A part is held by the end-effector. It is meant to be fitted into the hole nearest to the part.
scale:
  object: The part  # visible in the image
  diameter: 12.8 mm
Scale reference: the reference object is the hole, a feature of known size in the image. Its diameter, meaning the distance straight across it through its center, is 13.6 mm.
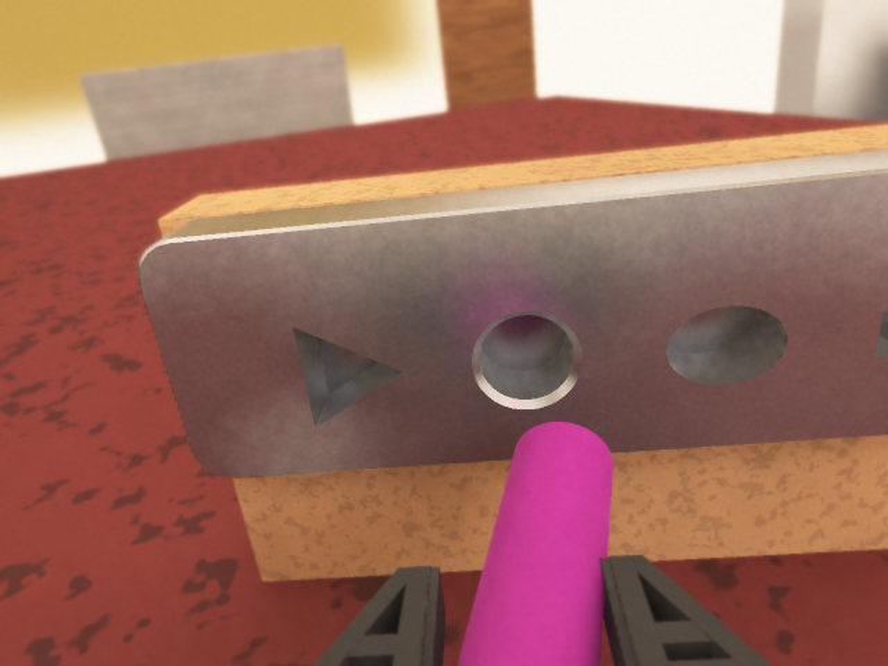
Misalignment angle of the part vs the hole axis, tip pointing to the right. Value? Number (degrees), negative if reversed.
13.5

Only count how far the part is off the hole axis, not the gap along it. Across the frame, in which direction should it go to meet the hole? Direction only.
left

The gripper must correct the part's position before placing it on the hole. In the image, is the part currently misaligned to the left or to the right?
To the right

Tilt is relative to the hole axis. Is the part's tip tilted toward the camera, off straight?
Yes.

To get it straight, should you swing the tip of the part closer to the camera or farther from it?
farther

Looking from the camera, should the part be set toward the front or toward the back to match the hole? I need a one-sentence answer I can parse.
It should be set toward the front.

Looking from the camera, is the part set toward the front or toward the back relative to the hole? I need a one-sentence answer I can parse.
It is set toward the back.
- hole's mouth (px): (526, 362)
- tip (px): (563, 461)
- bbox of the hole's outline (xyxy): [479, 318, 574, 403]
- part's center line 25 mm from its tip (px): (535, 624)
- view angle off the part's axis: 40.2°
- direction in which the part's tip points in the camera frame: [0.26, -0.48, 0.84]
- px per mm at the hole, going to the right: 7.0
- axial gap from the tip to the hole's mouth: 12.5 mm
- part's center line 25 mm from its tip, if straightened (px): (594, 613)
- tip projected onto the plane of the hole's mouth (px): (552, 411)
